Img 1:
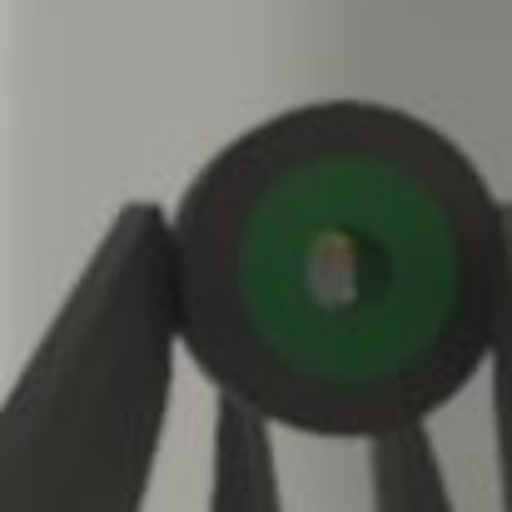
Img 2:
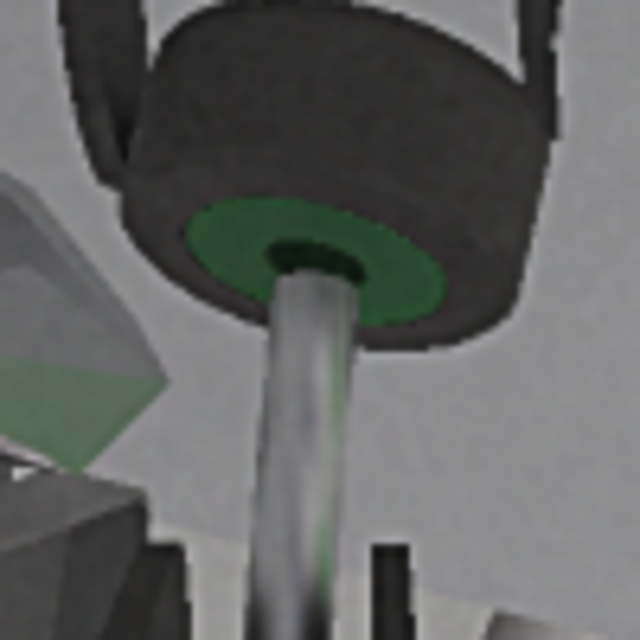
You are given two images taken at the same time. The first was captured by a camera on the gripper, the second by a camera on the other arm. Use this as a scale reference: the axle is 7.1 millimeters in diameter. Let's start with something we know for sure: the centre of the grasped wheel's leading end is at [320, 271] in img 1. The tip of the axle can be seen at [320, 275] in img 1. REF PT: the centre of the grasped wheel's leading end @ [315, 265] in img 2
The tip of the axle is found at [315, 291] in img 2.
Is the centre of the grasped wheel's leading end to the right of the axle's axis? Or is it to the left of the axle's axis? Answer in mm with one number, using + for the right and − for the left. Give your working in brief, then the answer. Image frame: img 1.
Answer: Leading end at [320, 271], axle at [320, 275]
Gap along the axis ≈ 2.5 mm
Pushed straight on, it lands at [318, 271]
Its miss has a component of 2.3 px to the left
Scale that way ≈ 9.21 px/mm
Offset = 2.3 / 9.21 = 0.2 mm
Final answer: -0.2
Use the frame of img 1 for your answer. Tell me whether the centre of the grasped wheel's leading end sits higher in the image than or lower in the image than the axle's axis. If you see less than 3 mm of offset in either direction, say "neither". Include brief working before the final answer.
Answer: Leading end at [320, 271], axle at [320, 275]
Gap along the axis ≈ 2.5 mm
Pushed straight on, it lands at [318, 271]
Its miss has a component of 4.9 px toward the top of the picture
Scale that way ≈ 9.21 px/mm
Offset = 4.9 / 9.21 = 0.5 mm
Final answer: neither
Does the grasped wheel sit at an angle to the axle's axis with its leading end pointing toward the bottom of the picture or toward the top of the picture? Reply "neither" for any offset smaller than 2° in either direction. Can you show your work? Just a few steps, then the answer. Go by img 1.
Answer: Leading end at [320, 271]
10 mm back along its center line: [341, 270]
If it were straight, that would be at [327, 272]
The difference has a component of 2.3 px toward the top of the picture
At about 9.92 px/mm, that's 2.3 / 9.92 = 0.2 mm
Its back end leans asin(0.2 / 10) = 1° that way, so its leading end points toward the bottom of the picture
Final answer: neither
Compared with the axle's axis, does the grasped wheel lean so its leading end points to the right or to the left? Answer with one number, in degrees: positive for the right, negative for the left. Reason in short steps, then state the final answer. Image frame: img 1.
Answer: Leading end at [320, 271]
10 mm back along its center line: [341, 270]
If it were straight, that would be at [327, 272]
The difference has a component of 14.5 px to the right
At about 9.9 px/mm, that's 14.5 / 9.9 = 1.5 mm
Its back end leans asin(1.5 / 10) = 9° that way, so its leading end points to the left
Final answer: -9
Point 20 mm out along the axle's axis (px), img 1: [335, 279]
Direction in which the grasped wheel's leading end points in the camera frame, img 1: [-0.29, -0.02, 0.96]
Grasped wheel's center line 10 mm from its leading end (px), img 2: [342, 154]
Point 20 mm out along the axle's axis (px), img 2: [333, 66]
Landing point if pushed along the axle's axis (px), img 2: [313, 294]
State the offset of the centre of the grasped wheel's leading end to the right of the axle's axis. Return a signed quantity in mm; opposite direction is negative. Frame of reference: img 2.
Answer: -0.2
